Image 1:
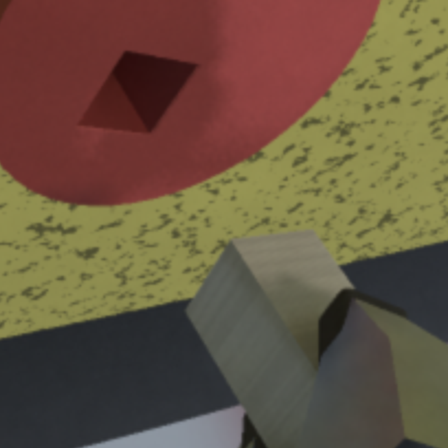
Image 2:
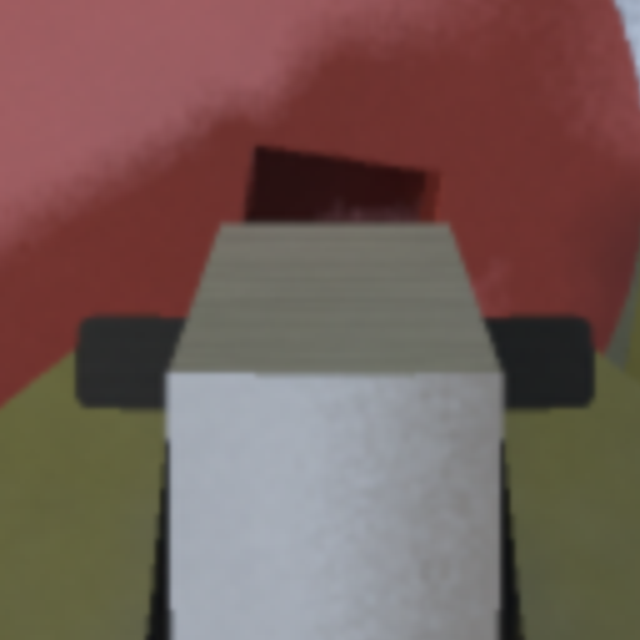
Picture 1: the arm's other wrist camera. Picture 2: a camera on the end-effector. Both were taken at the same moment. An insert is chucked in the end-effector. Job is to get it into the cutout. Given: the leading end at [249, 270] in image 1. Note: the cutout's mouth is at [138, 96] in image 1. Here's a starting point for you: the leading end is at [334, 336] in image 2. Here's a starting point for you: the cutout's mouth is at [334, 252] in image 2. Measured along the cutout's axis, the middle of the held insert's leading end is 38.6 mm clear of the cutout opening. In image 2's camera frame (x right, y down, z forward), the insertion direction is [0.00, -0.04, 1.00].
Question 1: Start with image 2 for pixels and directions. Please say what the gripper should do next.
Roll the insert 9° clockwise, as seen from its rear end. Then guide it straight in.
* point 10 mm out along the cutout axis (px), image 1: [164, 136]
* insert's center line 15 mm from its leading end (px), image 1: [300, 349]
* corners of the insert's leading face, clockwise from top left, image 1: [230, 239], [312, 229], [265, 296], [185, 310]
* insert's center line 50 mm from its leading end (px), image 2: [334, 531]
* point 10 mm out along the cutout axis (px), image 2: [334, 271]
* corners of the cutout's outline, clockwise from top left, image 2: [256, 146], [441, 174], [412, 357], [228, 329]
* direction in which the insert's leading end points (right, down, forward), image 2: [0.00, -0.04, 1.00]
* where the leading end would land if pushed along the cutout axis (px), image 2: [334, 251]
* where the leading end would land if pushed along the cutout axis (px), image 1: [139, 96]
